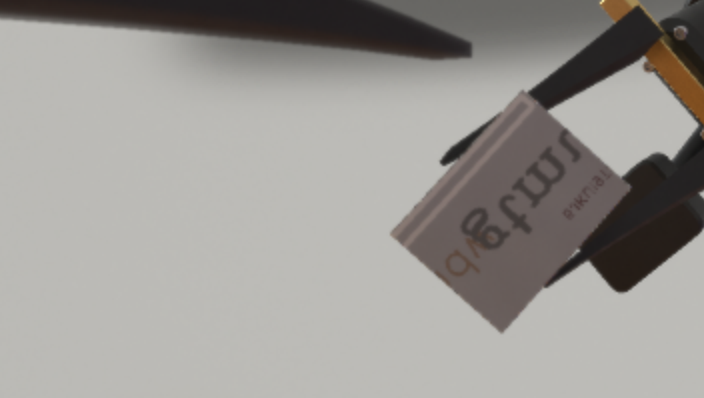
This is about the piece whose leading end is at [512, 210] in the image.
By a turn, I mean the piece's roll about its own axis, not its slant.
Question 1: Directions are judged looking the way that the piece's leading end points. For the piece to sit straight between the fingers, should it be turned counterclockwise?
Yes
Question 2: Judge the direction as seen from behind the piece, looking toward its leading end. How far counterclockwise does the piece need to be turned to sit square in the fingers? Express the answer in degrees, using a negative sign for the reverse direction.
+8
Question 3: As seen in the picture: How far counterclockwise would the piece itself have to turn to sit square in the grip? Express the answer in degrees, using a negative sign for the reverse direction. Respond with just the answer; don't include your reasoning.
-8
